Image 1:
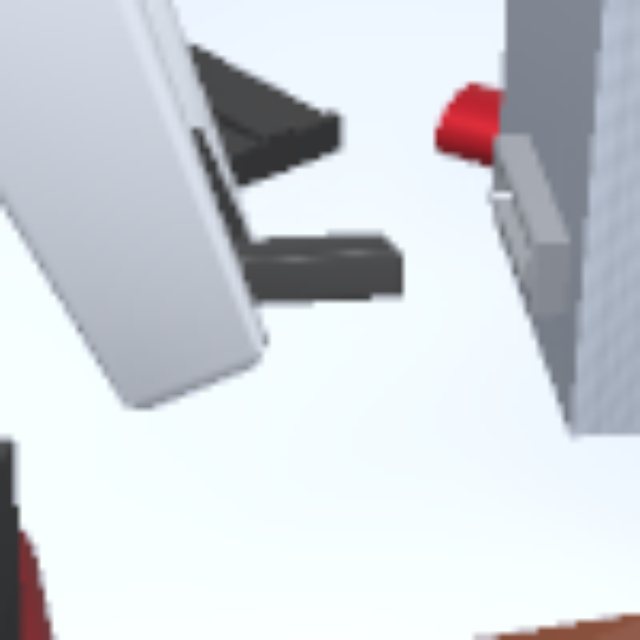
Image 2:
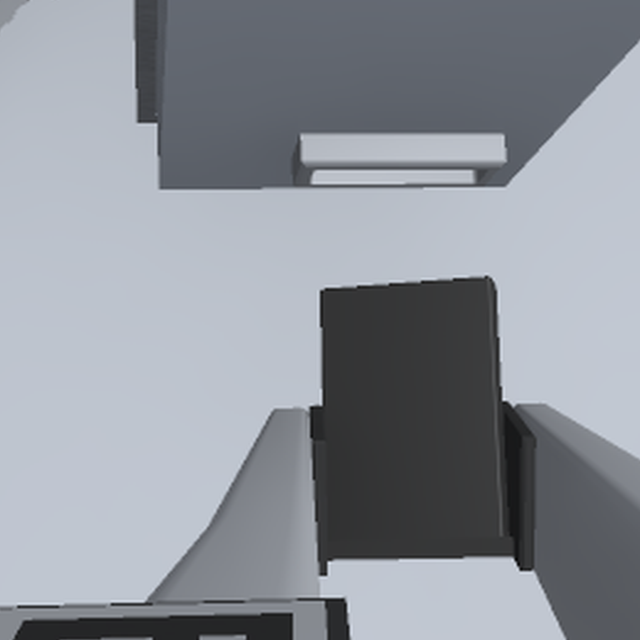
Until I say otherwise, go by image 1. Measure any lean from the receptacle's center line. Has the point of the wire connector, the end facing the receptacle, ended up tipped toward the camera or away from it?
Toward the camera
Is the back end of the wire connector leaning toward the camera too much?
No
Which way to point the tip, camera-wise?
Away from the camera.
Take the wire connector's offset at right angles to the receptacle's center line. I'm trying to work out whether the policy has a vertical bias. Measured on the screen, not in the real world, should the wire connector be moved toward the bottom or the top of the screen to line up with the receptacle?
Top
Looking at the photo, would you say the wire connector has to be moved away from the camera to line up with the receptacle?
No
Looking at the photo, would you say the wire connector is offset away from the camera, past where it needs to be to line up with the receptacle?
Yes
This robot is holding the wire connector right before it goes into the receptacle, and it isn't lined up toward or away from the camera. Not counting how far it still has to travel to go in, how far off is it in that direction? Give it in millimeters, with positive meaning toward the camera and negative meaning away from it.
-1 mm
